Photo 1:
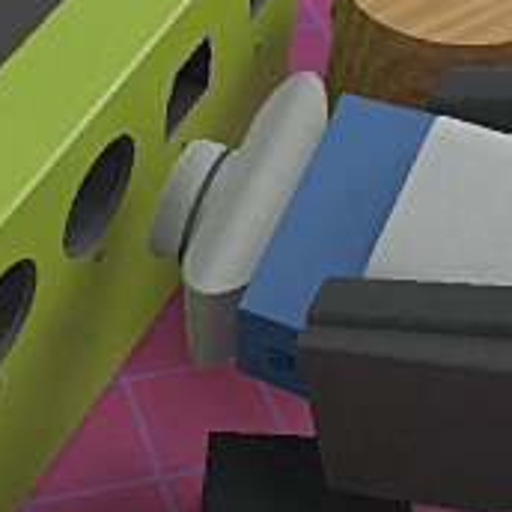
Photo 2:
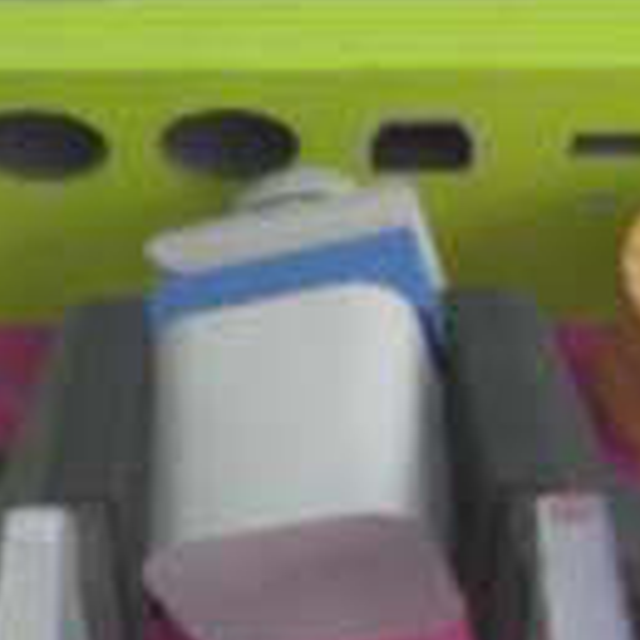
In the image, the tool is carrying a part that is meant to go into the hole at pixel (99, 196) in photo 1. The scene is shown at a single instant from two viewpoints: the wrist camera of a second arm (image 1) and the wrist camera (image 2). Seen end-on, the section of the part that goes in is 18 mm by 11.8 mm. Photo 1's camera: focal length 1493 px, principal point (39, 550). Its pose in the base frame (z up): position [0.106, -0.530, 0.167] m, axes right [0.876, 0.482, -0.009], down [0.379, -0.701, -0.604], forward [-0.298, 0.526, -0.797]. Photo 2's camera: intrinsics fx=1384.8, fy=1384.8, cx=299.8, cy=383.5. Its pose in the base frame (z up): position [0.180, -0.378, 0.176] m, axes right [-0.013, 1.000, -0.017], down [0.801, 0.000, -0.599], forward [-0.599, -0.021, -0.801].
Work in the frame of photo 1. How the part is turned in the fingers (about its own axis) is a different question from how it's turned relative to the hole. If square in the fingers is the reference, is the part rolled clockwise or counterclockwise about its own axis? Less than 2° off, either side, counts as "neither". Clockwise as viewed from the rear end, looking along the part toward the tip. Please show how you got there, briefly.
Across its tip, its midline runs from (148, 245) to (199, 147)
Square in the fingers, that would run from (148, 233) to (198, 159)
So it's rolled about 16° counterclockwise
Answer: counterclockwise
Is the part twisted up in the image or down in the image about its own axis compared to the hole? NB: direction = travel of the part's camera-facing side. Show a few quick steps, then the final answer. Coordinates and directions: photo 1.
Across its tip, its midline runs from (148, 245) to (199, 147)
Matched to the hole, that would run from (148, 233) to (198, 159)
So it's rolled about 16° down in the image
Answer: down
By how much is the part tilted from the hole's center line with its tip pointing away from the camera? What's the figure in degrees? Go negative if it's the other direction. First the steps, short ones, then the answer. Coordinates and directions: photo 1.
If it were straight, the part would be seen about 73° from end-on
It's seen about 74° from end-on
Its rear end leans 74 - 73 = 1° farther from the camera, so its tip points closer to the camera
Answer: -1
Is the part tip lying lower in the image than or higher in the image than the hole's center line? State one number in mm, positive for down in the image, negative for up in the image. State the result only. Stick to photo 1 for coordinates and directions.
-3.2
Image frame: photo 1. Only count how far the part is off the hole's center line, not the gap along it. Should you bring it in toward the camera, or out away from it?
In toward the camera
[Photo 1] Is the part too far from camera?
Yes
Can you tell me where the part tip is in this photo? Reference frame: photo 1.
(174, 195)
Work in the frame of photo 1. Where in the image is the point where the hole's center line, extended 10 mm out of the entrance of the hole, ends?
(169, 220)
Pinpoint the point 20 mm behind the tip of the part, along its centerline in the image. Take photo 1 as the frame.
(314, 241)
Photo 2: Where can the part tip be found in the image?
(296, 200)
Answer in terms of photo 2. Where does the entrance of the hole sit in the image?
(229, 146)
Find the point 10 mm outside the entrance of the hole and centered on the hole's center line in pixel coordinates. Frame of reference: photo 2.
(225, 198)
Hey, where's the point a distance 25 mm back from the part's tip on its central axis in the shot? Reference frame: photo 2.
(300, 342)
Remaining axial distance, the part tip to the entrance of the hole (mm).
6.4 mm
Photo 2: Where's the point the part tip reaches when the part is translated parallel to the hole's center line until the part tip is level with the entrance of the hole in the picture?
(296, 168)
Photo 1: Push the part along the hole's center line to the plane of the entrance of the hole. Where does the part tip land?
(131, 181)
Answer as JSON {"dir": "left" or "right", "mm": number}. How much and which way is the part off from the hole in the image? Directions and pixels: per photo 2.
{"dir": "right", "mm": 9.6}
